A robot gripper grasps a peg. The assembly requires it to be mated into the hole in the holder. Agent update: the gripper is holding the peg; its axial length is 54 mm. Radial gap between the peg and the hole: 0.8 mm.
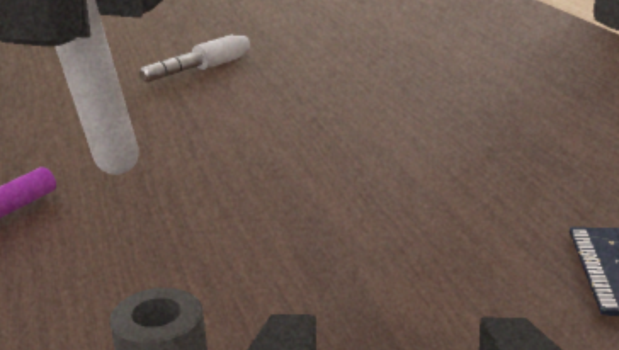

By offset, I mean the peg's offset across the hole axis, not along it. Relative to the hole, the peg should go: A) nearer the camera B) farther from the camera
A
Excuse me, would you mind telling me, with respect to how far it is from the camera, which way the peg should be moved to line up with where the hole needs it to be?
Nearer the camera
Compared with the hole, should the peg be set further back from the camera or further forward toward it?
Further forward
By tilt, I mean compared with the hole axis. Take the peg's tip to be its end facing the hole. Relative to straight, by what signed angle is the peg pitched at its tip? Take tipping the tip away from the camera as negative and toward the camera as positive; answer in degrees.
-10°
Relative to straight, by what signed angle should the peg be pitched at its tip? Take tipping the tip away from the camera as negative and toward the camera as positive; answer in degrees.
+10°
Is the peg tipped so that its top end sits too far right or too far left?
left
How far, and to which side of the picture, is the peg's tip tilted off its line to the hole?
7° to the right
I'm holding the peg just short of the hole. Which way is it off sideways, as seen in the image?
Left.
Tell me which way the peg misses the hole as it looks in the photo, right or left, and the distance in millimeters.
Left, 2.1 millimeters
